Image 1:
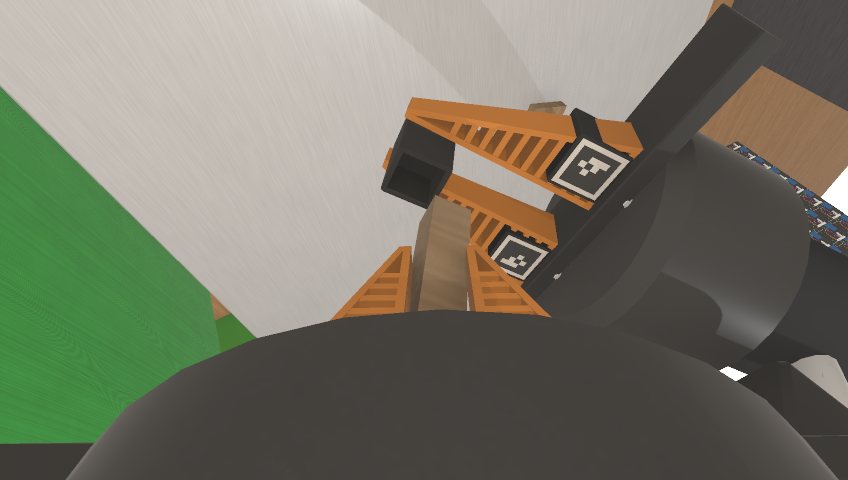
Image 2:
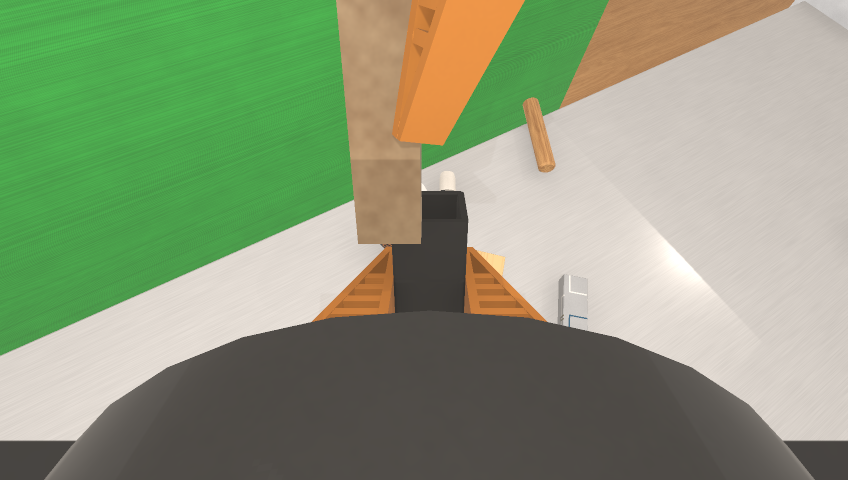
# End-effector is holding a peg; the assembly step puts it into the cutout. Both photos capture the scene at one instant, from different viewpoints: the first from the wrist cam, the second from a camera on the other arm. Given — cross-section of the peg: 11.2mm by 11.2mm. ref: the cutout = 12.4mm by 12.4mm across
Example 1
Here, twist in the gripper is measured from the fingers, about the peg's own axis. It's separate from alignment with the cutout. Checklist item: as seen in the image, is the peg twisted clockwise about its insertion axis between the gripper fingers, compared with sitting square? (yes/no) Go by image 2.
Yes

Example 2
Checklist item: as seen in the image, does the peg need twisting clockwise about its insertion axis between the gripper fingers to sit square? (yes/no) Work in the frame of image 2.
No

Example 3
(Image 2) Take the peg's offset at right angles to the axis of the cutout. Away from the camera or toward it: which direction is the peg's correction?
Away from the camera.

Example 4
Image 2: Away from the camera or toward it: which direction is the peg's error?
Toward the camera.

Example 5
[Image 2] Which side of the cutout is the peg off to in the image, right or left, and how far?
Left, 7.6 mm

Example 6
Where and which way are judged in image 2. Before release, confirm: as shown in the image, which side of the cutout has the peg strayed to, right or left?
Left
